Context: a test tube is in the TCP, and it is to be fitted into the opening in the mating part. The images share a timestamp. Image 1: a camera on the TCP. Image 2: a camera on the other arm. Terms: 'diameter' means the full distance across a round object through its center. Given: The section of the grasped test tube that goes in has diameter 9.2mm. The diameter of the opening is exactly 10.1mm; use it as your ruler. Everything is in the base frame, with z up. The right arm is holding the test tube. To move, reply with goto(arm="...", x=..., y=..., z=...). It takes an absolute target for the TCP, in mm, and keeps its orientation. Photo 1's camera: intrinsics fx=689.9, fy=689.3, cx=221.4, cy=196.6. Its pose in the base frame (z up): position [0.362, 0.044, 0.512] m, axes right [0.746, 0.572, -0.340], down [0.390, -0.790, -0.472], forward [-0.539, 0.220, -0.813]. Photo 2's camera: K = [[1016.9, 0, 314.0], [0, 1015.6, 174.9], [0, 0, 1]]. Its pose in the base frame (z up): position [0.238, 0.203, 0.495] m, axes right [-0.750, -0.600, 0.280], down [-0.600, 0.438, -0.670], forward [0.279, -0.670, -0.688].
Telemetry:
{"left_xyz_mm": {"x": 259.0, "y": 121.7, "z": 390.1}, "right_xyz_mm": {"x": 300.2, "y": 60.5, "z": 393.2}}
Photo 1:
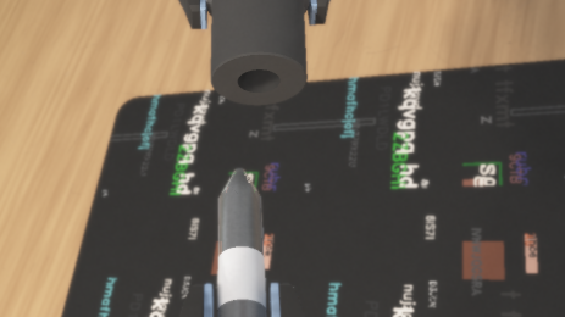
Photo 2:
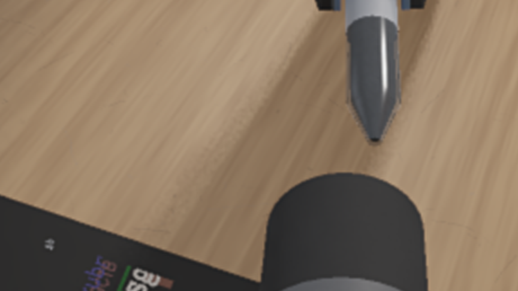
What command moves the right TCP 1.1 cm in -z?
goto(arm="right", x=300.2, y=60.5, z=382.2)
